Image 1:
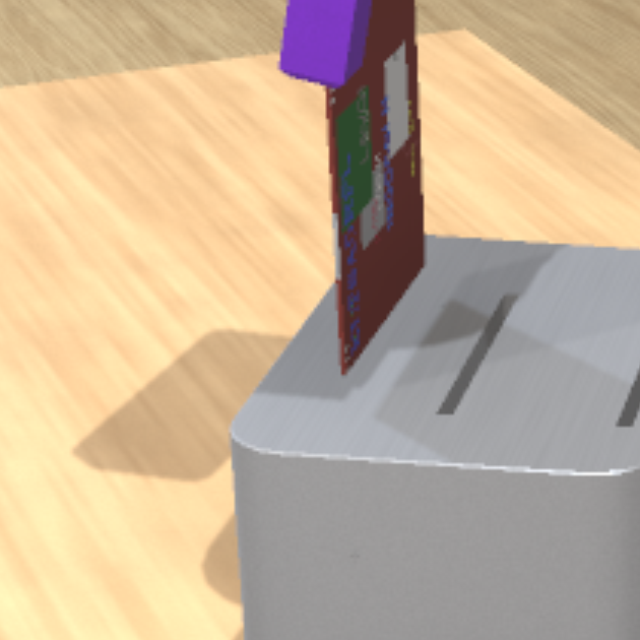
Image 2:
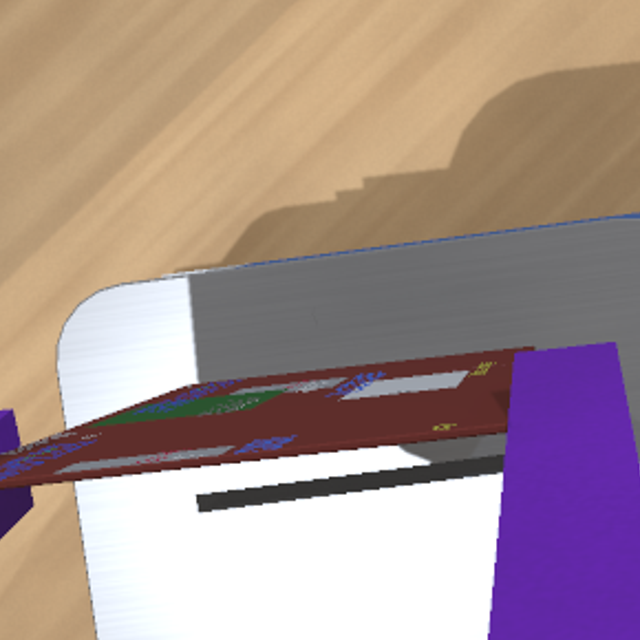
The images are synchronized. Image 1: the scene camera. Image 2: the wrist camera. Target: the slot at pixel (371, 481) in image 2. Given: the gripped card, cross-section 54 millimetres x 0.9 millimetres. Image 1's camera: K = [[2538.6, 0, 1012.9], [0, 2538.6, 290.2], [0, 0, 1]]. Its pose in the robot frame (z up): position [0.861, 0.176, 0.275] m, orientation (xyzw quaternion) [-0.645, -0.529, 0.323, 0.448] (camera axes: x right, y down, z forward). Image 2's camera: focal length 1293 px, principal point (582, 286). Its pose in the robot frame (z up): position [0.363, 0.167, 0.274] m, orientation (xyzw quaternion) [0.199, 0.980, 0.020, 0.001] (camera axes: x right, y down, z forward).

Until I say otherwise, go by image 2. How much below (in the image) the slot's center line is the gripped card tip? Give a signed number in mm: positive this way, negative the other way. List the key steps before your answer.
Tip at (362, 367), slot at (371, 481)
Gap along the axis ≈ 4.8 mm
Pushed straight in, it lands at (367, 364)
Its miss has a component of 116.3 px toward the top of the picture
Scale that way ≈ 6.25 px/mm
Offset = 116.3 / 6.25 = 18.6 mm
=> -18.6
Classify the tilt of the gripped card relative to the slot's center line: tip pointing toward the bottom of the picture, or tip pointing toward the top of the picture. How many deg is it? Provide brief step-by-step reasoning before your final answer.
Tip at (362, 367)
50 mm back along its center line: (292, 409)
If it were straight, that would be at (291, 412)
The difference has a component of 2.5 px toward the top of the picture
At about 8.53 px/mm, that's 2.5 / 8.53 = 0.3 mm
Its rear end leans asin(0.3 / 50) = 0° that way
=> 0°
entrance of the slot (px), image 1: (480, 351)
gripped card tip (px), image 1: (385, 317)
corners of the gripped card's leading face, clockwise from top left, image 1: (419, 267), (423, 267), (348, 373), (343, 372)
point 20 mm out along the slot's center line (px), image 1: (477, 254)
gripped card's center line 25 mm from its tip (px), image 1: (379, 196)
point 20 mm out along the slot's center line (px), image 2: (349, 507)
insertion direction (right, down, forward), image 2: [-0.01, -0.04, 1.00]
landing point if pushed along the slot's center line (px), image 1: (386, 340)
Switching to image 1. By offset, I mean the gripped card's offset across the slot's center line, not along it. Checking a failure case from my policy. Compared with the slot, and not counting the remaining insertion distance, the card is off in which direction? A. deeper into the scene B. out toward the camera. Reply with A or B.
A
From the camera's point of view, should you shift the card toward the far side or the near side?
The near side
